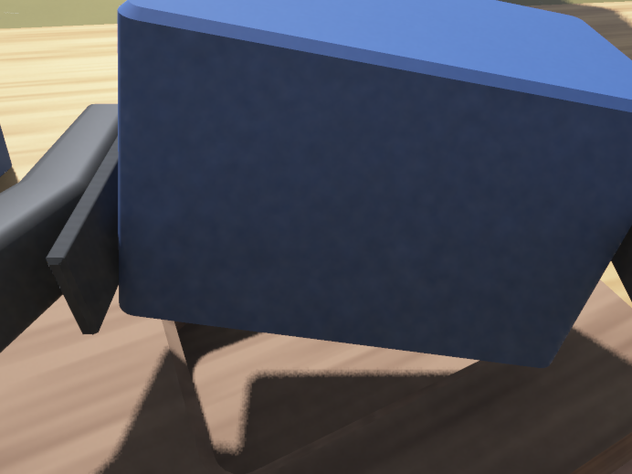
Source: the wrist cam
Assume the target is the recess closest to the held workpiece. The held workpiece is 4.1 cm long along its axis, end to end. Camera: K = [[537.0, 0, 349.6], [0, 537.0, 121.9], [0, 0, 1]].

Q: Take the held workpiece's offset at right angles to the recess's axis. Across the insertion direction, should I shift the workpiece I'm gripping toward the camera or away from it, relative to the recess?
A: I should shift it away from the camera.
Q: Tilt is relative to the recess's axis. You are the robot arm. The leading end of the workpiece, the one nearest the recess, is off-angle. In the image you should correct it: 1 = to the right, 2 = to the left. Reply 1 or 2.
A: 1
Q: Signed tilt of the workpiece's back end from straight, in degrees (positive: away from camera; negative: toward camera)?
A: +4°
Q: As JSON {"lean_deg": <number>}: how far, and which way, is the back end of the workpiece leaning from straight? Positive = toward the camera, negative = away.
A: {"lean_deg": -4}
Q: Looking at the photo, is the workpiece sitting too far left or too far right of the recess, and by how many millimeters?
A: Too far left, 4.0 mm
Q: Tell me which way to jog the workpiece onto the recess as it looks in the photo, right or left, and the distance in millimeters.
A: Right, 4.0 millimeters
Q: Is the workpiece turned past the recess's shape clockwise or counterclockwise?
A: clockwise
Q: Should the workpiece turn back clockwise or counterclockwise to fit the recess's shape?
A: counterclockwise
